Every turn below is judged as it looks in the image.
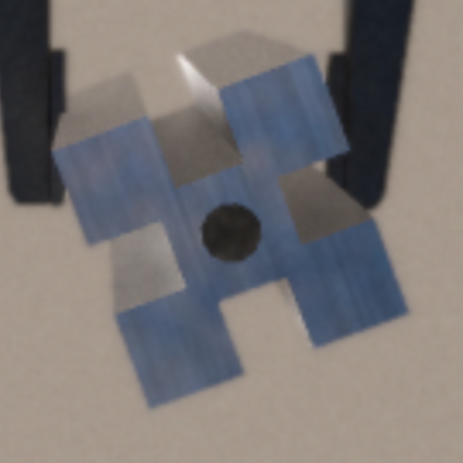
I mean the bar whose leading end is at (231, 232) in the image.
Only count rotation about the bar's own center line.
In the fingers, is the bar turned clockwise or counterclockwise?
Counterclockwise
